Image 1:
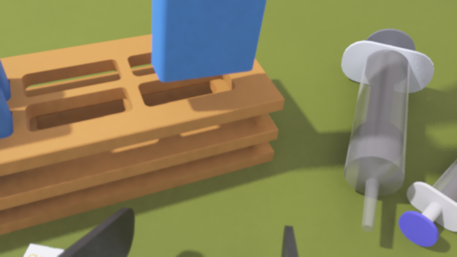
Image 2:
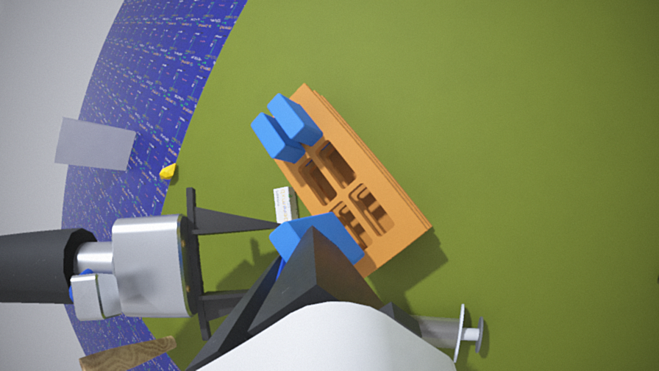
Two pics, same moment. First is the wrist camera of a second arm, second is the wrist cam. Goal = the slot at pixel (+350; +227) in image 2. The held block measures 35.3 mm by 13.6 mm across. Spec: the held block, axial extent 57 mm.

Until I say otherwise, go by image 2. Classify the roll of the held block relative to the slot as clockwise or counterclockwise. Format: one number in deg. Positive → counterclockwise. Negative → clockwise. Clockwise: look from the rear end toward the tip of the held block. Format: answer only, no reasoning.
0
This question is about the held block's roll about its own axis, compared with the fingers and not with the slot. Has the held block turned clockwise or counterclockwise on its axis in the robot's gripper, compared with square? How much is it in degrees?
0°
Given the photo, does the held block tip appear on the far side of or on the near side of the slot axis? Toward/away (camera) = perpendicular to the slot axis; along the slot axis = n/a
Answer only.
far side
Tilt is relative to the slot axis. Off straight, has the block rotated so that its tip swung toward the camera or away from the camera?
Away from the camera
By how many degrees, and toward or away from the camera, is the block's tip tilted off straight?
3 degrees, away from the camera.
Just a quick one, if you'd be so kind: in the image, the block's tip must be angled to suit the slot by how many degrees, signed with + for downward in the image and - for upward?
+4°
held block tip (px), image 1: x=202, y=66
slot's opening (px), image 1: x=187, y=86
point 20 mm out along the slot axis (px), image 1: x=186, y=42
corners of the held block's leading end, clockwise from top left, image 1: x=151, y=62, x=239, y=52, x=252, y=71, x=161, y=82
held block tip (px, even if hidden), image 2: x=341, y=238
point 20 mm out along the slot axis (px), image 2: x=337, y=229
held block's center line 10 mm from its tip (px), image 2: x=335, y=241
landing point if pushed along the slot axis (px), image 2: x=348, y=236
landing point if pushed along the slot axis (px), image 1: x=202, y=92
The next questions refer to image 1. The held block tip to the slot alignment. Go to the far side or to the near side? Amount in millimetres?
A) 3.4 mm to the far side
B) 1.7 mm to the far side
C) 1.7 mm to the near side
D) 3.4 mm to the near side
A
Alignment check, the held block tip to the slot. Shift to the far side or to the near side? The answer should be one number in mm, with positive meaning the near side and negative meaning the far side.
-3.4
